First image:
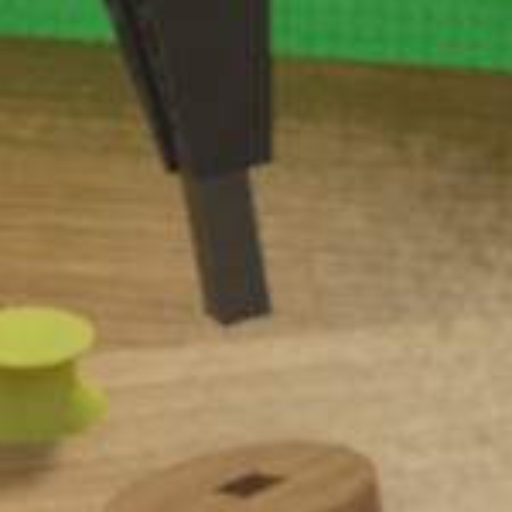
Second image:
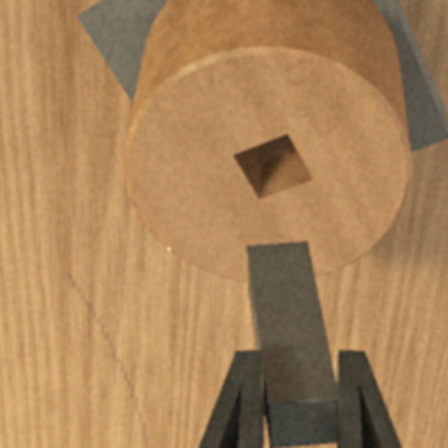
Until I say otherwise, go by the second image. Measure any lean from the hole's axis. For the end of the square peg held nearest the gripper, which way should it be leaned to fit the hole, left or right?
left

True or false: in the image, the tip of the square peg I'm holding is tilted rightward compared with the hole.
False

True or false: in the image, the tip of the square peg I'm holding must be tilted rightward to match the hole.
True

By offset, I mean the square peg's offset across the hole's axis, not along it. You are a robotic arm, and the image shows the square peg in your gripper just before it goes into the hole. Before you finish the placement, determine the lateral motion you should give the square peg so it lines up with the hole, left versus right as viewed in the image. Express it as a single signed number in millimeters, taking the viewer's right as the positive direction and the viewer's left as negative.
-1 mm

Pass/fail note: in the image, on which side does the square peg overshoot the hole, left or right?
Right

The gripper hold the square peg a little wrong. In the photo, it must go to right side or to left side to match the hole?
Left side

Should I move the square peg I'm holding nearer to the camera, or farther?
I should move it farther.

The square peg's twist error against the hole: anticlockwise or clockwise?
The twist error is clockwise.

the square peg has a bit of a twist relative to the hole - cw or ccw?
cw

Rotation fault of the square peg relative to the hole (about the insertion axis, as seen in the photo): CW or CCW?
CW
